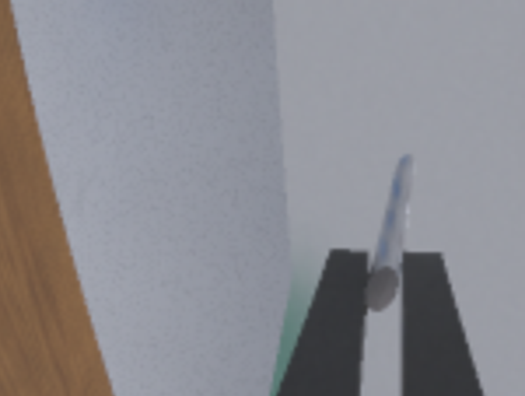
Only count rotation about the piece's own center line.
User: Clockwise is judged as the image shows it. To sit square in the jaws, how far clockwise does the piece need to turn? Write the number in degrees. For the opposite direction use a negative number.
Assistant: -19.0
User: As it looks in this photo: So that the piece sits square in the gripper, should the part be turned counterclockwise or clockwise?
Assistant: Counterclockwise
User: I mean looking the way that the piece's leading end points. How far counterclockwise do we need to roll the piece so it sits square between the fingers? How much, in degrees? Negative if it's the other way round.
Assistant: +19.0
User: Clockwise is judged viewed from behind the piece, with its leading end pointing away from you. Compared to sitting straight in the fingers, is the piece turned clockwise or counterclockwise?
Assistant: Clockwise
